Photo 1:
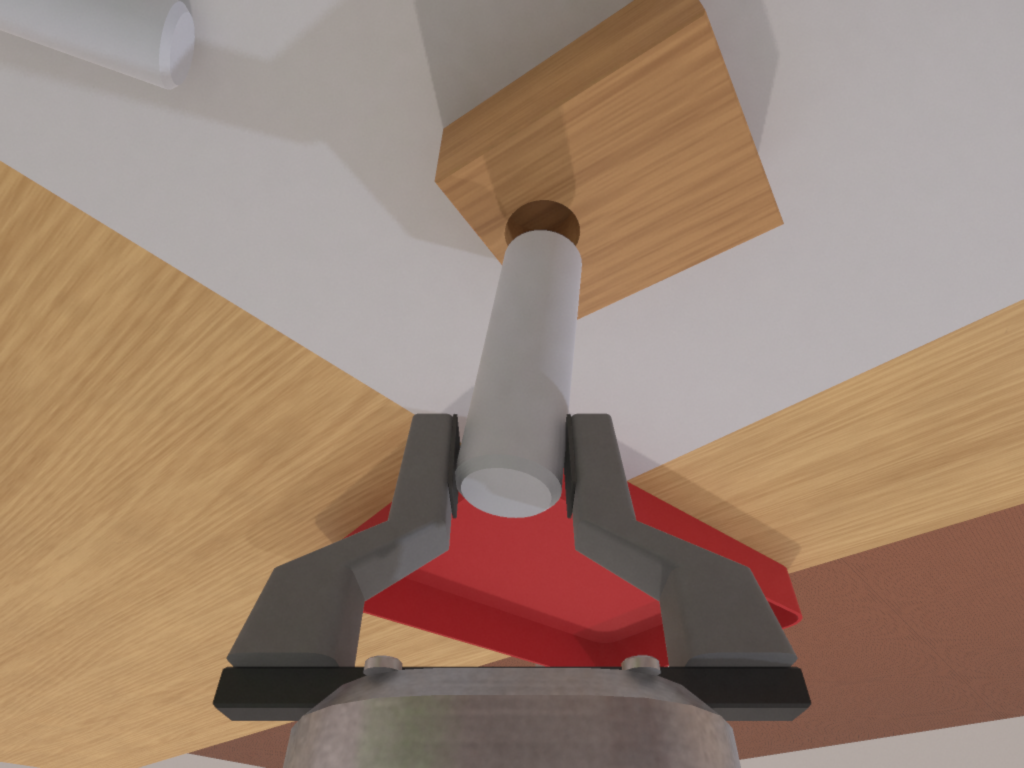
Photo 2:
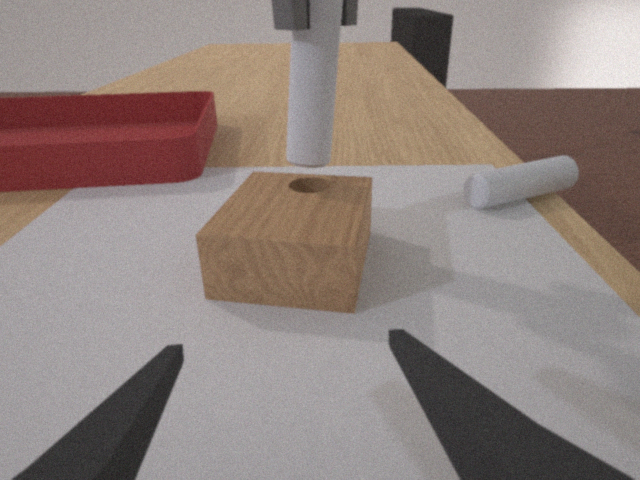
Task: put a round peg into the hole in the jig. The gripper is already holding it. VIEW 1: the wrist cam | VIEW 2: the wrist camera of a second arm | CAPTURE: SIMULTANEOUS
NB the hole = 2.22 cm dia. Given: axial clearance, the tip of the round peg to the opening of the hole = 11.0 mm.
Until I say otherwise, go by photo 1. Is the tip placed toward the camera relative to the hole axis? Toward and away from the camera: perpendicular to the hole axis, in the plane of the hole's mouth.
No
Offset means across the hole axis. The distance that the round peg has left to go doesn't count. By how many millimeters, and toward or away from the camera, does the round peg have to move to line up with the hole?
1.2 mm toward the camera.
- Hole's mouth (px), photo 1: (542, 233)
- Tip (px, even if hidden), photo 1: (543, 259)
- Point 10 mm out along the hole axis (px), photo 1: (543, 254)
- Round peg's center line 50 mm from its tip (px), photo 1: (522, 391)
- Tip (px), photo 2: (308, 163)
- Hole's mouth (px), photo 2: (310, 184)
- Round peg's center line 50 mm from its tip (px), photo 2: (314, 55)
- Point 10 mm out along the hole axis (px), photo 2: (309, 166)
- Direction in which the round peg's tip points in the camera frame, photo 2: [-0.07, 0.93, 0.37]
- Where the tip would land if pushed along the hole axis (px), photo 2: (308, 184)
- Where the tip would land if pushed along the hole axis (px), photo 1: (542, 237)
